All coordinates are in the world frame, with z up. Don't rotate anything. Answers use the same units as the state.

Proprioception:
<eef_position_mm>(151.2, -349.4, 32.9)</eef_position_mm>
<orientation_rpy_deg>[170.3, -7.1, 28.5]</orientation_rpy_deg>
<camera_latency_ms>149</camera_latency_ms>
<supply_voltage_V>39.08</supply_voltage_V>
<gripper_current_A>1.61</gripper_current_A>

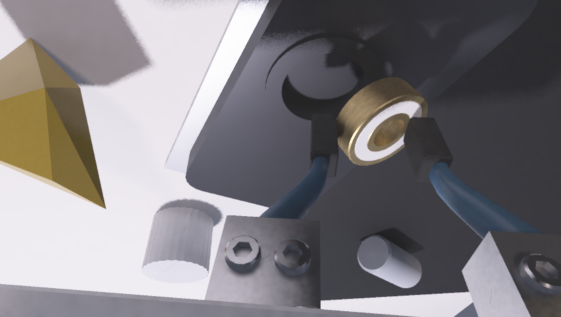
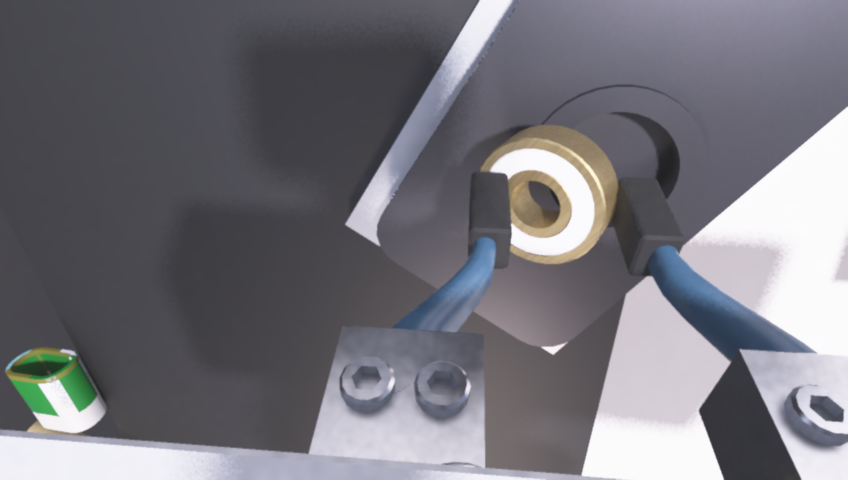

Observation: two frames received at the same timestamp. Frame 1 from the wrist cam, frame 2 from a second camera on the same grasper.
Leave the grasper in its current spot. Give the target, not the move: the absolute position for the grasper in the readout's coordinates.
(151.2, -349.4, 32.9)
